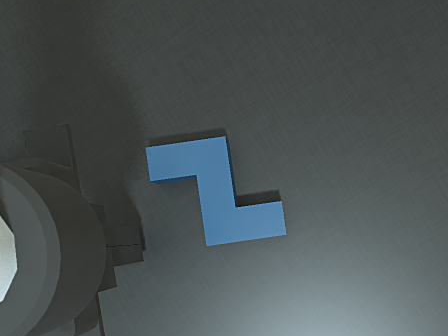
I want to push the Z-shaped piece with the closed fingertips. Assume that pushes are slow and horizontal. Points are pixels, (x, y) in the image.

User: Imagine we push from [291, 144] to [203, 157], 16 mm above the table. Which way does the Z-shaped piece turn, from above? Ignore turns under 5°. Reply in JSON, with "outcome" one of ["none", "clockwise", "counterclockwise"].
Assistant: {"outcome": "counterclockwise"}
